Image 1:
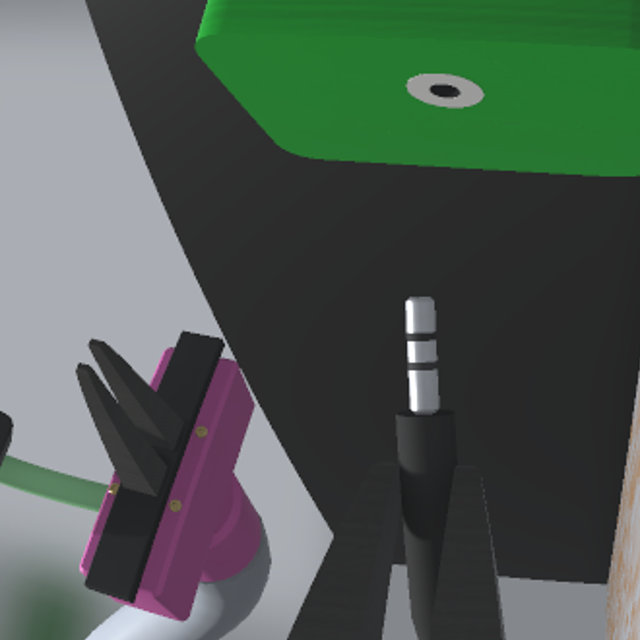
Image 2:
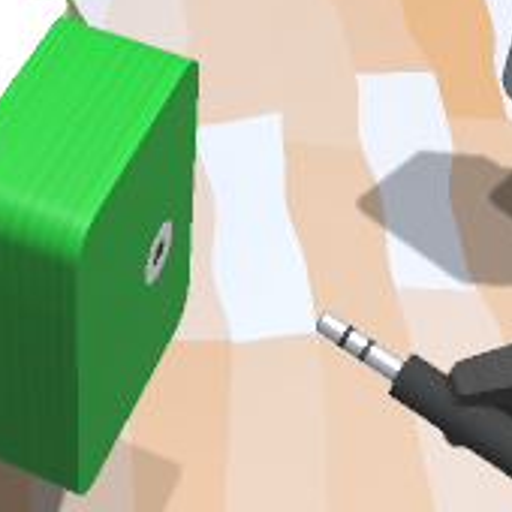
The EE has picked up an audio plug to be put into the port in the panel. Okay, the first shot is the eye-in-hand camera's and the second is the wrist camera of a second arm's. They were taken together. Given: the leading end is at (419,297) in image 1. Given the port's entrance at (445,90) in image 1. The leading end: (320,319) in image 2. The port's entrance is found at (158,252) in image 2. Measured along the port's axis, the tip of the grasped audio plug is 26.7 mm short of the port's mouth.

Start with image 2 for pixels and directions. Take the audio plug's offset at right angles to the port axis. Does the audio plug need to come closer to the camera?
No.

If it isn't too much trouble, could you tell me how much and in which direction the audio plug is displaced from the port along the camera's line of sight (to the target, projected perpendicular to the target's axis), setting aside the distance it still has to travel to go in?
0.8 mm toward the camera

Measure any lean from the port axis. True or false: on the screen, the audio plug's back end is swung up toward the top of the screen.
False

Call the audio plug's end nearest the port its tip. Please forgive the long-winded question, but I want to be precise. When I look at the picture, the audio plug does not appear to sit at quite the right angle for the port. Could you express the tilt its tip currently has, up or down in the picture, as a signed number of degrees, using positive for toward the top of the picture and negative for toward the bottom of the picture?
+13°

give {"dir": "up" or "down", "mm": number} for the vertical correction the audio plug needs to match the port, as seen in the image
{"dir": "up", "mm": 0.9}

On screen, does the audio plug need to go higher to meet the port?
Yes

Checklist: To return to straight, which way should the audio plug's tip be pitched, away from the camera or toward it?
The tip should be pitched 3° toward the camera.

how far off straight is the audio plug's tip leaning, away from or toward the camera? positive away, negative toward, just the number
+3°
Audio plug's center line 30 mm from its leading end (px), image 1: (433,539)
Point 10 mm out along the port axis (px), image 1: (434,163)
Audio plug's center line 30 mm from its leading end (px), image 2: (499,439)
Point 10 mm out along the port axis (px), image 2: (219,274)
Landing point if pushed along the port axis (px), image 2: (155,257)
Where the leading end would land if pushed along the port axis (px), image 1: (446,94)
